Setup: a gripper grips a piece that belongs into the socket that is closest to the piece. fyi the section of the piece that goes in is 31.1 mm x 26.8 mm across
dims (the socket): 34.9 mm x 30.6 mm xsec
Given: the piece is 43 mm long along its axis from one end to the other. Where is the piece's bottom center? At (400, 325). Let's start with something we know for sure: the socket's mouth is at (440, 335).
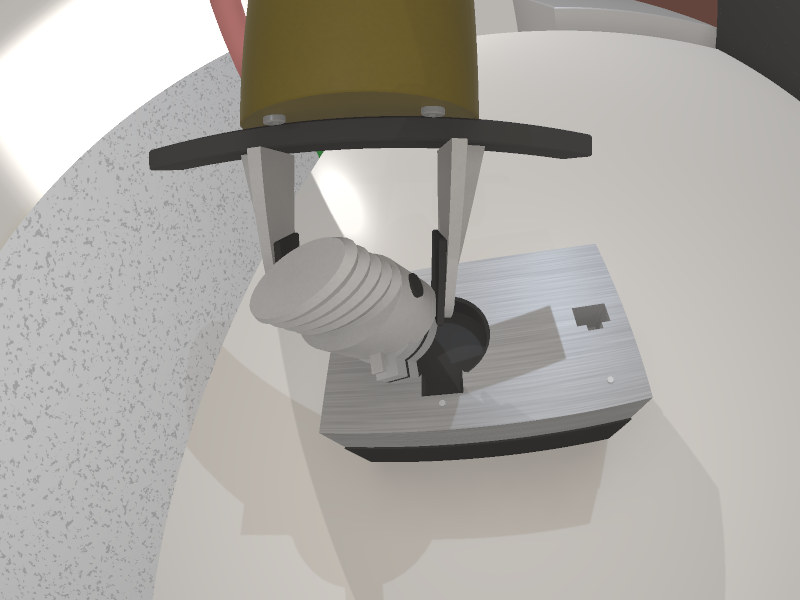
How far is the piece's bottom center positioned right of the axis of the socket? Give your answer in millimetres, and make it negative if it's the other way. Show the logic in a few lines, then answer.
Bottom at (400, 325), socket at (440, 335)
Gap along the axis ≈ 10.5 mm
Pushed straight in, it lands at (408, 341)
Its miss has a component of 31.3 px left
Scale that way ≈ 3.03 px/mm
Offset = 31.3 / 3.03 = 10.3 mm
Answer: -10.3
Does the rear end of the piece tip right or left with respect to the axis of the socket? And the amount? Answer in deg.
22 deg left
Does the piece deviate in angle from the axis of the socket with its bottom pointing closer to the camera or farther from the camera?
Farther
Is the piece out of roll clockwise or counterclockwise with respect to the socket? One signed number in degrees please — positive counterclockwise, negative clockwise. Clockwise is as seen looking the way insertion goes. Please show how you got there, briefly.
Across its bottom, its midline runs from (393, 282) to (408, 371)
Matched to the socket, that would run from (396, 281) to (404, 372)
So it's rolled about 4° counterclockwise
Answer: +4
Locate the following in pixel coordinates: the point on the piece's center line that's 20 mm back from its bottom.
(359, 308)
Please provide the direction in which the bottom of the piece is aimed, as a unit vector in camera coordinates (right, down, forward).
[0.54, 0.27, 0.80]
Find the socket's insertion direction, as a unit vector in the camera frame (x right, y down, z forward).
[0.27, 0.59, 0.76]
